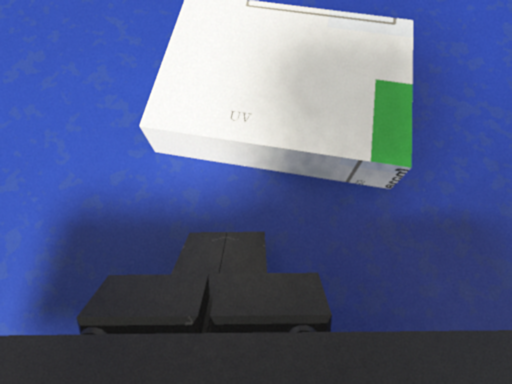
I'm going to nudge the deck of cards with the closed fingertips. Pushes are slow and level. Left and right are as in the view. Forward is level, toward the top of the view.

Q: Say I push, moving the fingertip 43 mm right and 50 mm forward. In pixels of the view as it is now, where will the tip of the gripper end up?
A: (343, 120)

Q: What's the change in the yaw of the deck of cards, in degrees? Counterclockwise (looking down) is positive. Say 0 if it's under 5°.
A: 29
